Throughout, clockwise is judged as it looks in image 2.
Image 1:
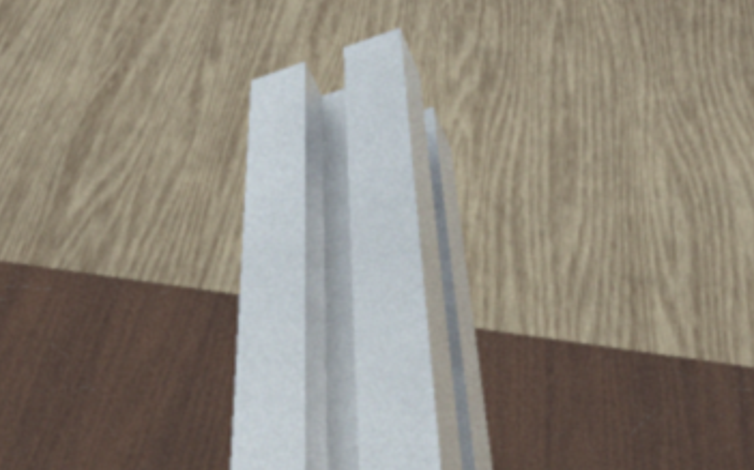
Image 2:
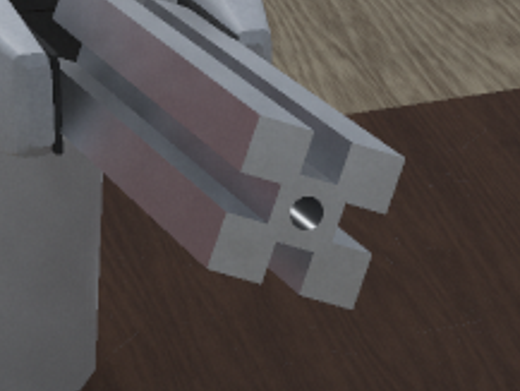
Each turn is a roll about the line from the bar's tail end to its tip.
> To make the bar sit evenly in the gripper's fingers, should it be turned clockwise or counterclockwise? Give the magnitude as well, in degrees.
counterclockwise, 22 deg
